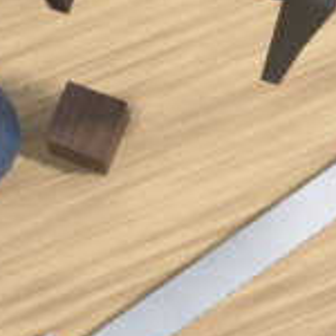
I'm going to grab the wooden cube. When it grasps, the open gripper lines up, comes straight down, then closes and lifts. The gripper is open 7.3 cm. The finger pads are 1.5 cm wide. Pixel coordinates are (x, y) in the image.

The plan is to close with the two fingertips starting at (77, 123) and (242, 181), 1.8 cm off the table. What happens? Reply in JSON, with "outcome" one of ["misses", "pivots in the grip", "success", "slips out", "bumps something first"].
{"outcome": "bumps something first"}
